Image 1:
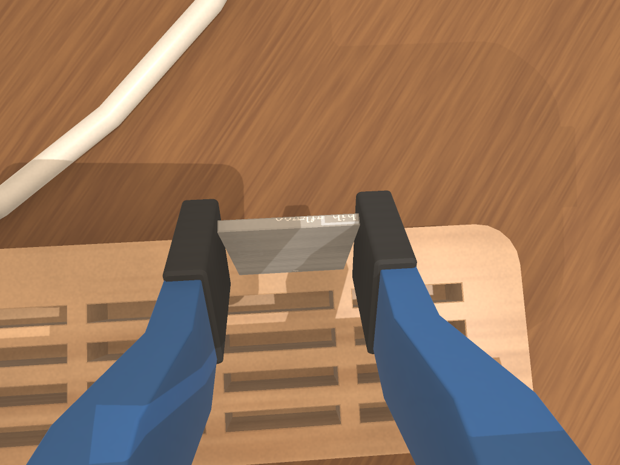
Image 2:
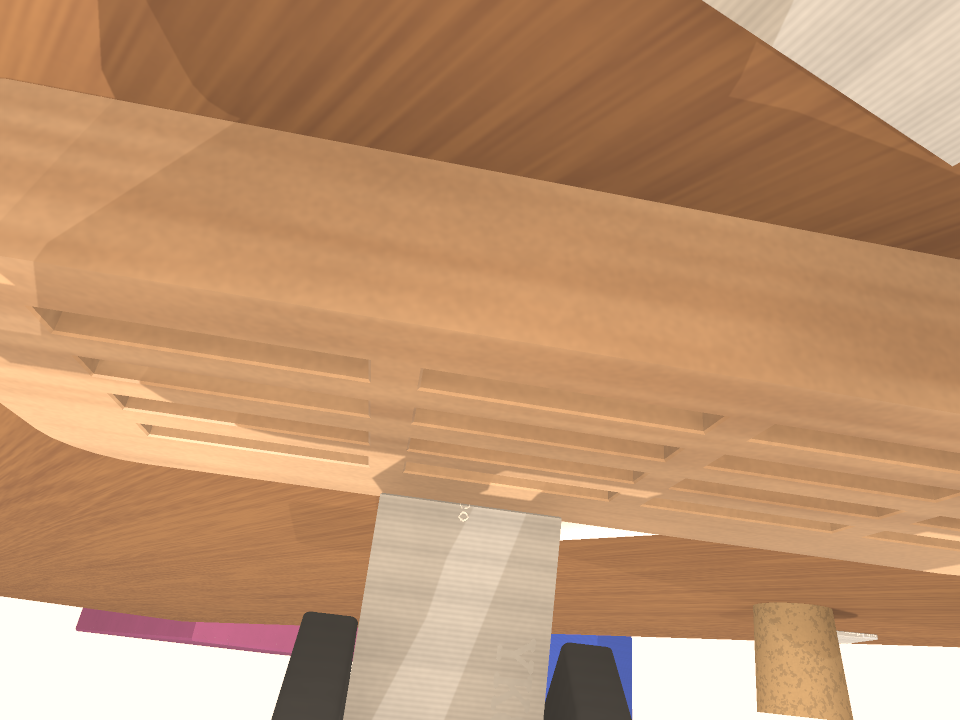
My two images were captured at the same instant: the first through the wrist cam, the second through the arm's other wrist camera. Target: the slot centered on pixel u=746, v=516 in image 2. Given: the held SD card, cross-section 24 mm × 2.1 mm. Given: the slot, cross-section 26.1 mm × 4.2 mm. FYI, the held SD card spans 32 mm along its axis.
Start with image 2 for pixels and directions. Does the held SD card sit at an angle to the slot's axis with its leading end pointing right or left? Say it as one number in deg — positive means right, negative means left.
4
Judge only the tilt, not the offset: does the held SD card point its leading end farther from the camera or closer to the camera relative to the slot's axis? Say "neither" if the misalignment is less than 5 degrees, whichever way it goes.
Closer
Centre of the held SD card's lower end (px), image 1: [291, 268]
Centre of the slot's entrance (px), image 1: [144, 310]
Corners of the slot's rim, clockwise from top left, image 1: [86, 304], [201, 298], [201, 316], [86, 323]
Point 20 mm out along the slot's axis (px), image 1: [111, 315]
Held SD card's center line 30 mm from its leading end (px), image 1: [288, 226]
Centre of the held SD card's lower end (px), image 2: [471, 505]
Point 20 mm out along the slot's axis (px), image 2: [762, 692]
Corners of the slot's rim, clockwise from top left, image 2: [642, 505], [655, 498], [852, 526], [831, 532]
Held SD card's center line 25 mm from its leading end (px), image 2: [444, 713]
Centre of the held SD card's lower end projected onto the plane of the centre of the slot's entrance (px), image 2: [472, 494]
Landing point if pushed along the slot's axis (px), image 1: [291, 268]
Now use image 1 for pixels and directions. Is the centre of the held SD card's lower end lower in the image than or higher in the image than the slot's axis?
Higher
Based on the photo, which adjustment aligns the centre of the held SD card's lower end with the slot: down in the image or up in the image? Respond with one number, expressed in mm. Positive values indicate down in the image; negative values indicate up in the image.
9.7
